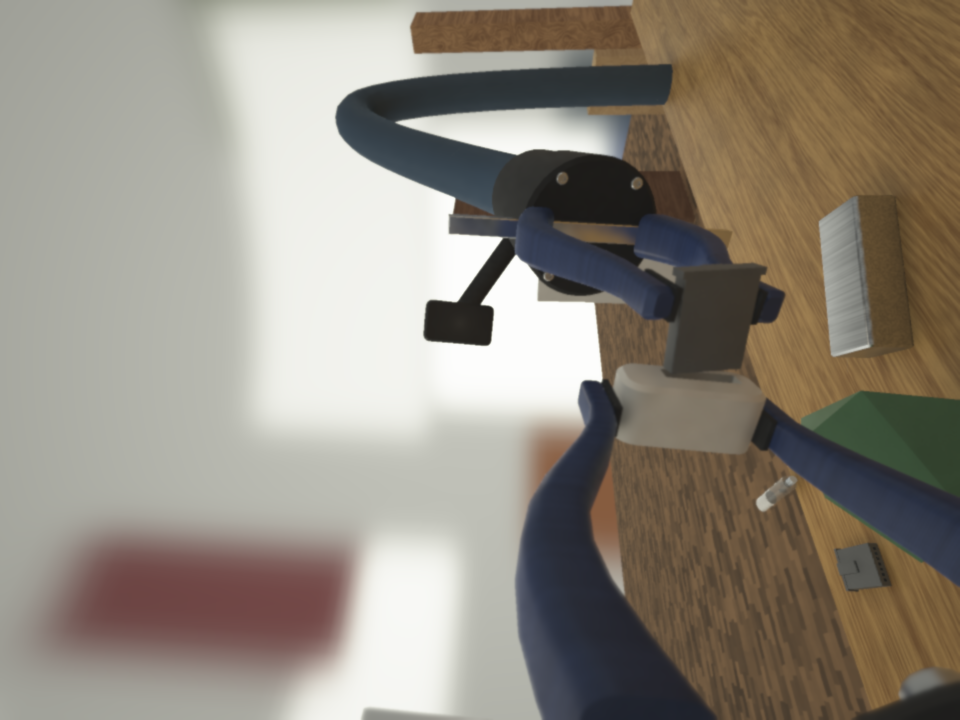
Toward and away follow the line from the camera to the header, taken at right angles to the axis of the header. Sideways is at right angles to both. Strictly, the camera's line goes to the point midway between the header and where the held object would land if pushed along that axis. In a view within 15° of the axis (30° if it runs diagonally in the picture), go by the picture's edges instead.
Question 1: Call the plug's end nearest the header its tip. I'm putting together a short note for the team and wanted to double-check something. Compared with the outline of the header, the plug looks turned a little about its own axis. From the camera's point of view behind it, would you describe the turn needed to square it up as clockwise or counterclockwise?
Clockwise
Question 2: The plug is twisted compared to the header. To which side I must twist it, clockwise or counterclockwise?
Clockwise
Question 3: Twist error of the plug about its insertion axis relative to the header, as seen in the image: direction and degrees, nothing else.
counterclockwise 9°
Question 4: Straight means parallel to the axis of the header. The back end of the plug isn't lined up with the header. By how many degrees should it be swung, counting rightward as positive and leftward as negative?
+5°
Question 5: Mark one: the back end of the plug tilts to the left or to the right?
left
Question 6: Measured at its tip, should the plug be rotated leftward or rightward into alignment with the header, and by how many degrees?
Leftward, 5°
